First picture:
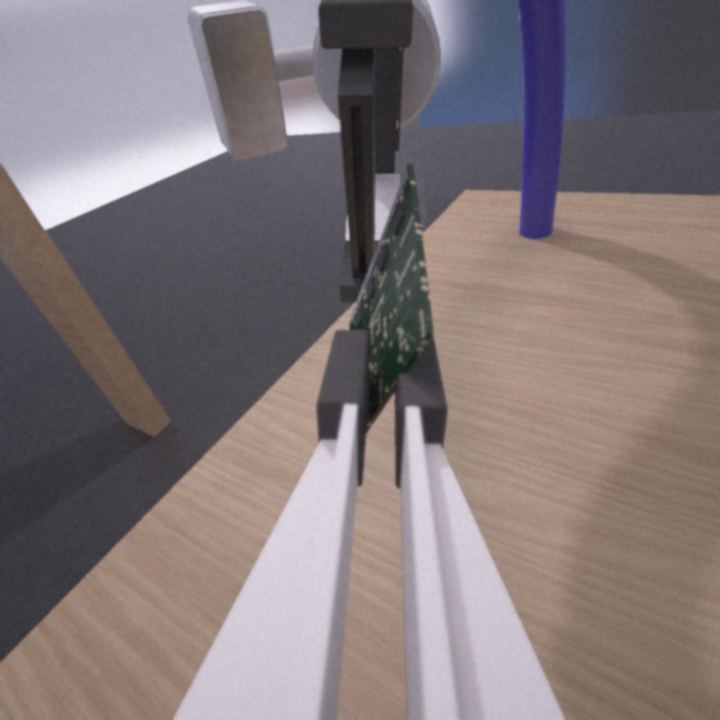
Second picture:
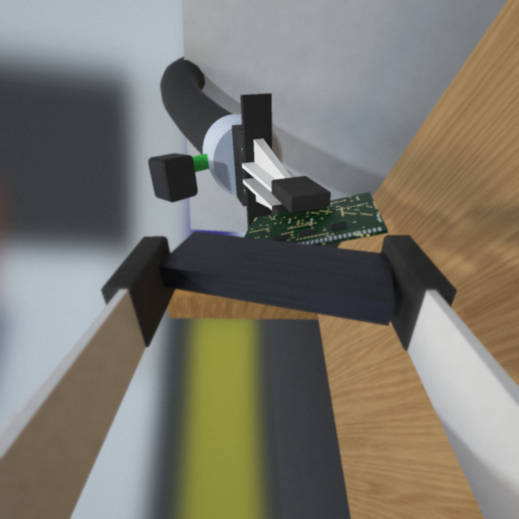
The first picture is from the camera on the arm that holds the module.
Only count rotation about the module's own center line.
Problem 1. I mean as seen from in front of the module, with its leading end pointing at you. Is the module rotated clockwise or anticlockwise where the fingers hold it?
anticlockwise
